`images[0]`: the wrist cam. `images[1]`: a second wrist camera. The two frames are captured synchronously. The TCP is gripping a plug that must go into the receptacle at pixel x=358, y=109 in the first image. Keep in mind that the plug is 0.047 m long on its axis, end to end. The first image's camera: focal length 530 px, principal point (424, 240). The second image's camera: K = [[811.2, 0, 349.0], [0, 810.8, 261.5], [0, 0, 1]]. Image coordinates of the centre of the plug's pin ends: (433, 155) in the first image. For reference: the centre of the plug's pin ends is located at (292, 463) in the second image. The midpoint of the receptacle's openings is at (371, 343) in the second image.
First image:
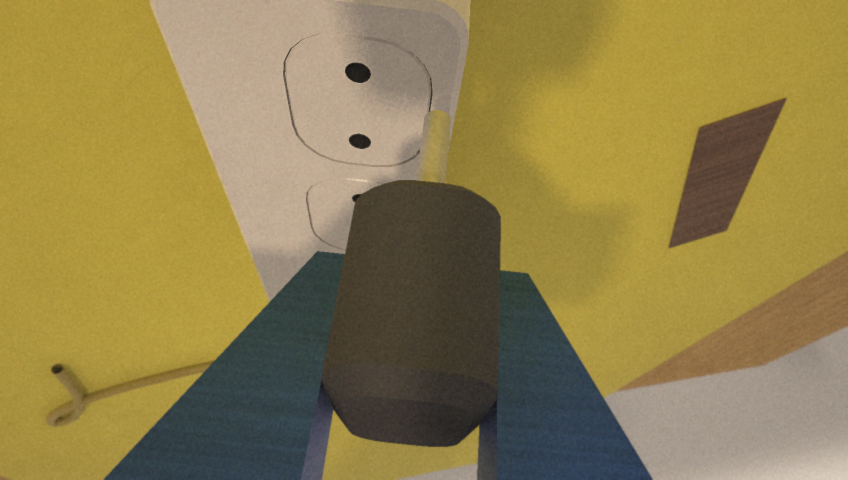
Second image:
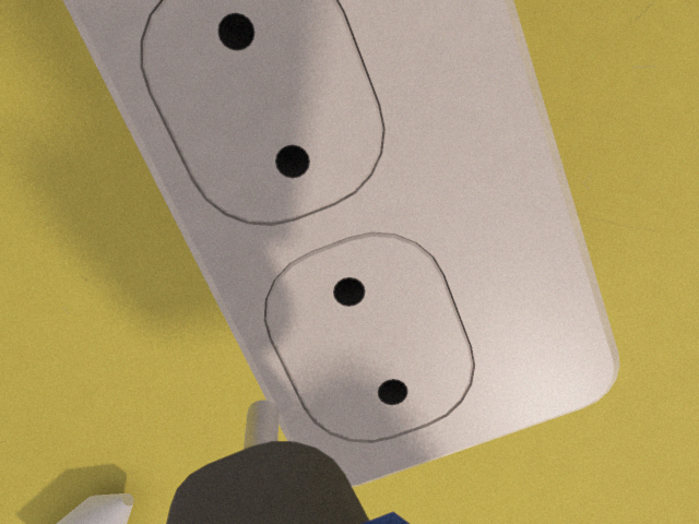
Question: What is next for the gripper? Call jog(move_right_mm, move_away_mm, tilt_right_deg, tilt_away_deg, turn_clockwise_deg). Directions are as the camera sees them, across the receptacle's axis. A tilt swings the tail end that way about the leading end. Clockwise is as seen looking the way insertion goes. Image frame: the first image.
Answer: jog(-15.1, 6.8, 1, 0, 2)
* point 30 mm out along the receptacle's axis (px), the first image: (335, 236)
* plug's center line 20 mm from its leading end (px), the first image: (423, 252)
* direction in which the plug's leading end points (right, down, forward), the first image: [0.09, -0.85, 0.51]
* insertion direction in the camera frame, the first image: [0.07, -0.85, 0.52]
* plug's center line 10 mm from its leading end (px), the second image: (291, 509)
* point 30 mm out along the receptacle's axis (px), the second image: (388, 461)
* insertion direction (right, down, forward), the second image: [-0.04, -0.38, 0.92]
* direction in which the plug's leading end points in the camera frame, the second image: [-0.06, -0.37, 0.93]
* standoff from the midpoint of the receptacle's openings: 15 mm
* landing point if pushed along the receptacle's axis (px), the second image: (294, 406)
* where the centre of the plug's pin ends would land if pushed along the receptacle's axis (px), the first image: (438, 96)
